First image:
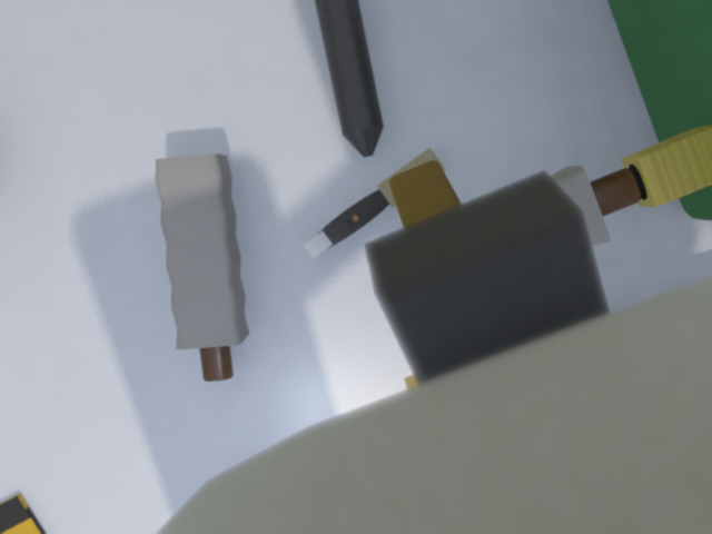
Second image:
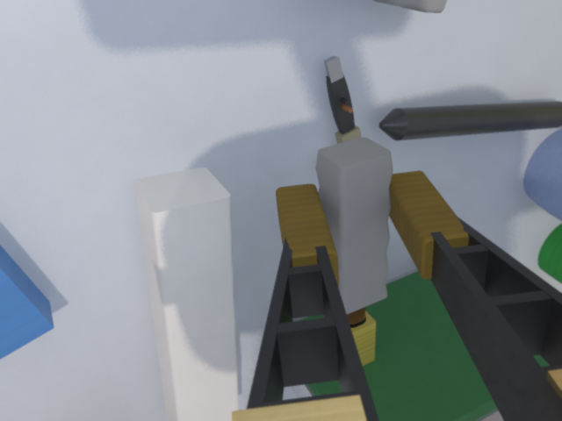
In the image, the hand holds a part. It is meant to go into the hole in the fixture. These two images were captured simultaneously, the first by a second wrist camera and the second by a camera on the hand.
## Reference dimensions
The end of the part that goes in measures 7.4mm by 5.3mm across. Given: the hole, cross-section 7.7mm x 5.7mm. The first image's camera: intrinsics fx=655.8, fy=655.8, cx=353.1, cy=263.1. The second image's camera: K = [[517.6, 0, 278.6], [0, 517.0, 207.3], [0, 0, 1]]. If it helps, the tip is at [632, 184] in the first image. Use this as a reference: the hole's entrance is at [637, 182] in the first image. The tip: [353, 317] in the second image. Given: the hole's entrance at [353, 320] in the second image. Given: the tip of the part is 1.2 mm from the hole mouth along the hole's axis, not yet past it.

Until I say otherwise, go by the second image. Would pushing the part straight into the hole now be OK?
Yes. It's lined up and straight, so push it straight in.
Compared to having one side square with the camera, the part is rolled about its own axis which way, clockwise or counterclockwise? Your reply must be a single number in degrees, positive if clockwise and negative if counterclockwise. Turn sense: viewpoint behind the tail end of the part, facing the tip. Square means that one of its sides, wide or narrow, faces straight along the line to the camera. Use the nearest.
-34
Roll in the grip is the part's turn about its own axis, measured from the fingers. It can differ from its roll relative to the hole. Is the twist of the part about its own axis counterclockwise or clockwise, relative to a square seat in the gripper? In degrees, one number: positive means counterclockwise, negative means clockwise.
22
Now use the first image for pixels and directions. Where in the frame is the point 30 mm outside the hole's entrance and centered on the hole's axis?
[494, 240]
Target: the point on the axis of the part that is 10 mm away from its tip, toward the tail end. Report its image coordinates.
[583, 204]
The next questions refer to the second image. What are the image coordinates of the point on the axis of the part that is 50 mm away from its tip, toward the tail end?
[353, 163]
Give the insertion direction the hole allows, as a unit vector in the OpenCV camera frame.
[0.07, 0.85, 0.52]
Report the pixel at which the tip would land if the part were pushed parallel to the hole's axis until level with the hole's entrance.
[353, 320]
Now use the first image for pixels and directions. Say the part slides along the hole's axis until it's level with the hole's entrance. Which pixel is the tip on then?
[638, 182]
